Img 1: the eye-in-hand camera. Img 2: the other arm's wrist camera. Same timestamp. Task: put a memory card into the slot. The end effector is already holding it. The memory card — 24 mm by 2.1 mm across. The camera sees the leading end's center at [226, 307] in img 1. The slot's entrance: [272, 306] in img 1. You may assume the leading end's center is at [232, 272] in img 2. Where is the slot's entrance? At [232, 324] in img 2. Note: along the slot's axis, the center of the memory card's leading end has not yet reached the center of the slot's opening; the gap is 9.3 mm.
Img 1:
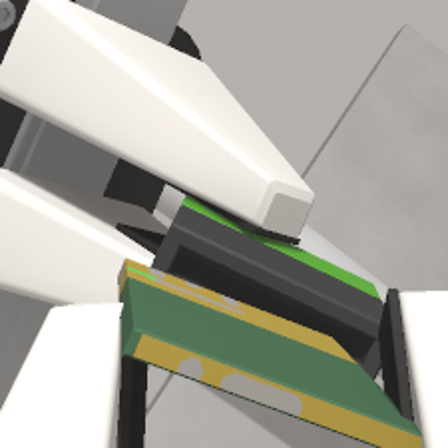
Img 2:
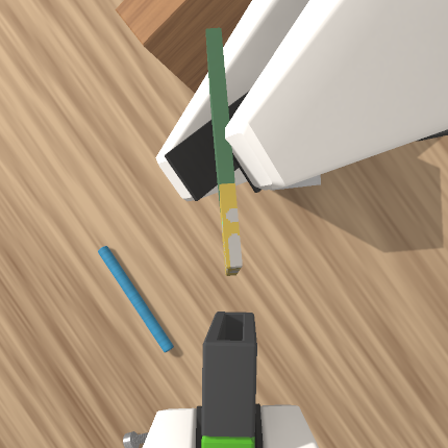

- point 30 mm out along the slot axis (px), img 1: [278, 399]
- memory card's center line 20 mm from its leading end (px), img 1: [255, 355]
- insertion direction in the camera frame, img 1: [-0.04, -0.04, 1.00]
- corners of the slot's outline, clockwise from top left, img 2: [225, 313], [243, 313], [242, 340], [218, 339]
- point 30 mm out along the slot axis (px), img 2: [236, 143]
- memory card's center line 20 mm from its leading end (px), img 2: [221, 145]
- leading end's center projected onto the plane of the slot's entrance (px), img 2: [231, 330]
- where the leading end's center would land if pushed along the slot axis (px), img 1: [229, 286]
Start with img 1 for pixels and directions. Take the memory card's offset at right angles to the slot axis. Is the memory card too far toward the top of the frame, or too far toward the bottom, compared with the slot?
Too far toward the top
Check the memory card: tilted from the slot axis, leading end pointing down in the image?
yes
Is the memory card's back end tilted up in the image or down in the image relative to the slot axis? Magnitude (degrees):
3 degrees up
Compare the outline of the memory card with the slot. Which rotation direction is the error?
Counterclockwise
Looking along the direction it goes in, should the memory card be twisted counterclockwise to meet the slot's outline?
No.
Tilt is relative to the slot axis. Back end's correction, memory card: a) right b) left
b
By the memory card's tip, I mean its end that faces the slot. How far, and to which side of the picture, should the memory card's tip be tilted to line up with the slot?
9° to the right
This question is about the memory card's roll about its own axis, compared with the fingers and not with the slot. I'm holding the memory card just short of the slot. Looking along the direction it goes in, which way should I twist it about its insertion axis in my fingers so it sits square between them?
Counterclockwise
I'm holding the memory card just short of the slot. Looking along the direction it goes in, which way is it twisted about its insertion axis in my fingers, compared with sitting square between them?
Clockwise
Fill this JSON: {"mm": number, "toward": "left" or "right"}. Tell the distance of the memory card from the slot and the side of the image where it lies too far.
{"mm": 5, "toward": "left"}
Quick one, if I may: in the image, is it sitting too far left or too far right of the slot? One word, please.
left
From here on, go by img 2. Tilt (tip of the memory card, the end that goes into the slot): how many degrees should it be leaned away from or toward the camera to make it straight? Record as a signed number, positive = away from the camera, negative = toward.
7°
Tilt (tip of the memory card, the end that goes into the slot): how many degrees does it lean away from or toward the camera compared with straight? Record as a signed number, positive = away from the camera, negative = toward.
-7°
